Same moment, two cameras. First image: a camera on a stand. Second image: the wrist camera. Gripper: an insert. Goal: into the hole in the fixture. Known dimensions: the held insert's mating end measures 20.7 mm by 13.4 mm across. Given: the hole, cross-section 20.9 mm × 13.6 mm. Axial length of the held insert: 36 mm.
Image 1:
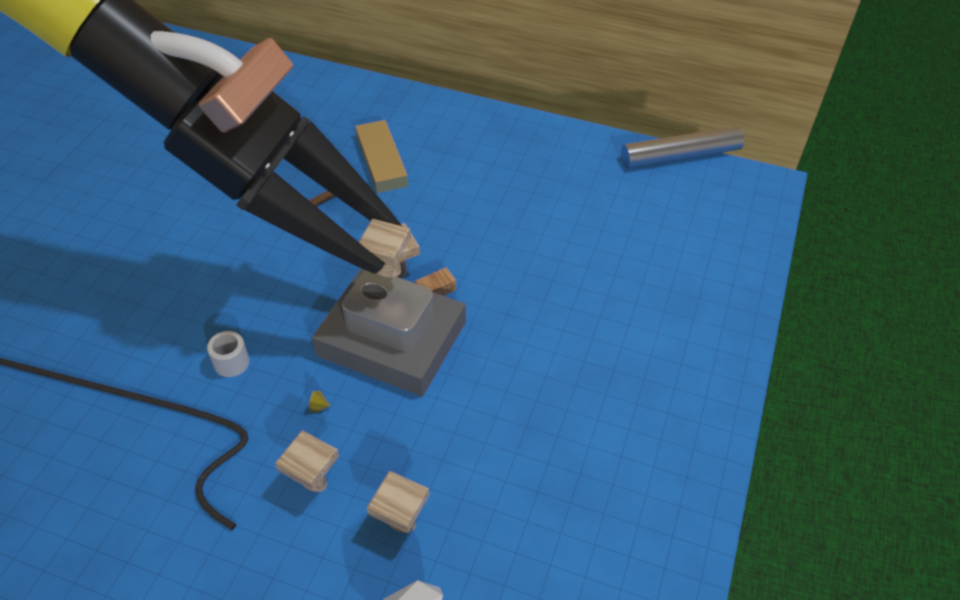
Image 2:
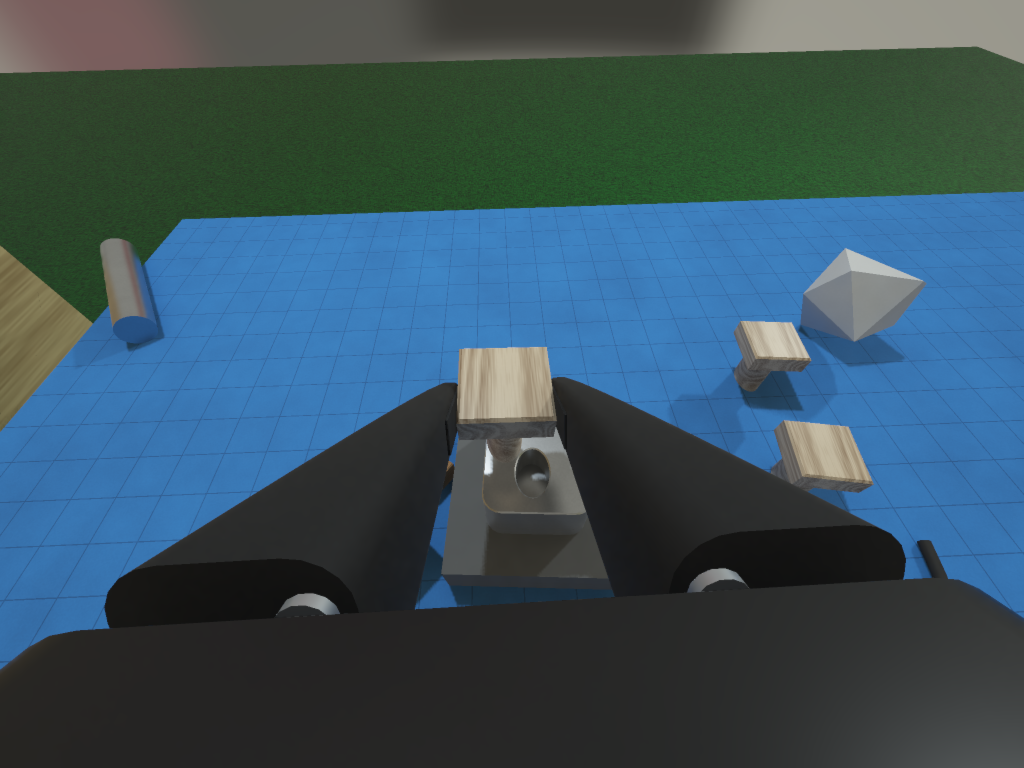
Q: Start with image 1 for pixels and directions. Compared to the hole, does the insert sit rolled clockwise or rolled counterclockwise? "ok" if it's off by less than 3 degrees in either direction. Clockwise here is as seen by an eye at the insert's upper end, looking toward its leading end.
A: Counterclockwise

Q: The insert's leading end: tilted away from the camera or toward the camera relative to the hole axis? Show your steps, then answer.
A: Leading end at (387, 269)
30 mm back along its center line: (383, 242)
If it were straight, that would be at (384, 241)
The difference has a component of 0.9 px toward the camera
At about 1.03 px/mm, that's 0.9 / 1.03 = 0.9 mm
Its upper end leans asin(0.9 / 30) = 2° that way, so its leading end points away from the camera
=> Away

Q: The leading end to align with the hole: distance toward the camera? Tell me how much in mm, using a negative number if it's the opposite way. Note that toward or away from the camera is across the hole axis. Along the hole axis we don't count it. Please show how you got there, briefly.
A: Image 1: leading end at (387, 269), hole at (374, 291)
Image 2: leading end at (504, 437), hole at (532, 471)
Let g be the gap along the axis, d the offset away from image 1's camera, and s the offset to the right in image 1
s ≈ 11.5 mm
In image 1 it looks 14.5 mm out along the axis: 0.65 g + 0.76 d - 0.01 s = 14.5
In image 2 it looks 11.8 mm out along the axis: 0.42 g - 0.54 d + 0.73 s = 11.8
Solving: g = 15.6 mm, d = 5.9 mm
=> 5.9

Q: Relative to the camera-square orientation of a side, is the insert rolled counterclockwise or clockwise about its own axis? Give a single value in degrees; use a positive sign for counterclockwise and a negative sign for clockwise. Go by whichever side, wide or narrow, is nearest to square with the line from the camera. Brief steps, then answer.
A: Across its leading end, its midline runs from (374, 266) to (400, 273)
Square to the camera, that would run from (373, 271) to (401, 267)
So it's rolled about 29° clockwise
=> -29
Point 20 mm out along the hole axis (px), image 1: (371, 273)
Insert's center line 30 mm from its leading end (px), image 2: (504, 391)
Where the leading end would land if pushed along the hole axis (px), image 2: (505, 456)
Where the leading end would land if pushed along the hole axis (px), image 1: (388, 283)

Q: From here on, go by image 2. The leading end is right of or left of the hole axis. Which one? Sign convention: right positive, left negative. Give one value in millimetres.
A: -11.0

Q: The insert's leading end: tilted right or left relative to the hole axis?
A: Left

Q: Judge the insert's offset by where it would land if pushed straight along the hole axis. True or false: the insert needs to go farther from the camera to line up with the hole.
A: False

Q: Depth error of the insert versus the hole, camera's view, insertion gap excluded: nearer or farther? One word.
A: farther
